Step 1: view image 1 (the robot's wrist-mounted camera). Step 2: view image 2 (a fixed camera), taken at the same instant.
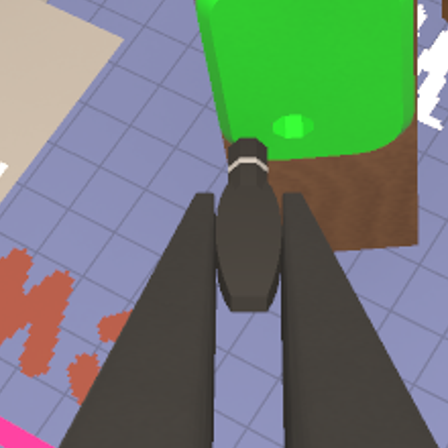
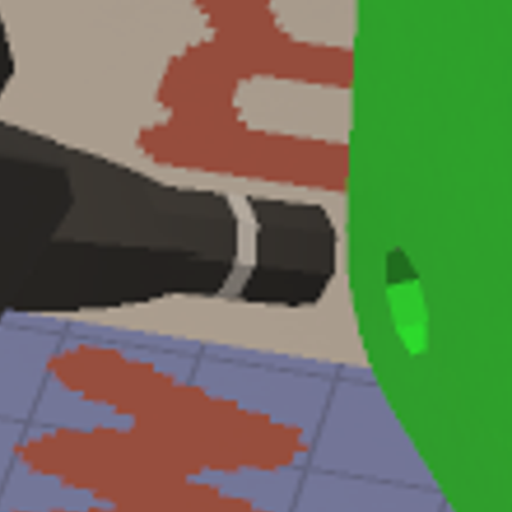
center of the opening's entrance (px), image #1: (293, 126)
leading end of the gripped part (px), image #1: (247, 152)
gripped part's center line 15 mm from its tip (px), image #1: (248, 230)
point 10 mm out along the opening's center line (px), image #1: (297, 199)
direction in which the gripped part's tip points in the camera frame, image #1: [0.00, -0.64, 0.76]
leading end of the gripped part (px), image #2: (310, 256)
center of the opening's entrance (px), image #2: (406, 301)
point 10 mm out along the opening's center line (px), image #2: (200, 348)
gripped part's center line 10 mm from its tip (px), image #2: (123, 234)
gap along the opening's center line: 2 mm
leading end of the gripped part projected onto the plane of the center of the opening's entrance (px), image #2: (360, 245)
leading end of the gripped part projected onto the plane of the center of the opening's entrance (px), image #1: (247, 134)
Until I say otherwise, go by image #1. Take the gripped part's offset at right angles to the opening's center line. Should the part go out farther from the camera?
No
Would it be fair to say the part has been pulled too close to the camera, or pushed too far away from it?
pushed
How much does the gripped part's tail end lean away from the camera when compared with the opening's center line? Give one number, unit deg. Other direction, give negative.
-23
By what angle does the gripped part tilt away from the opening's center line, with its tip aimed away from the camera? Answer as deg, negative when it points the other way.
23
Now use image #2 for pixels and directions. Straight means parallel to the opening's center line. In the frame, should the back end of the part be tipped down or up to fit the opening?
down
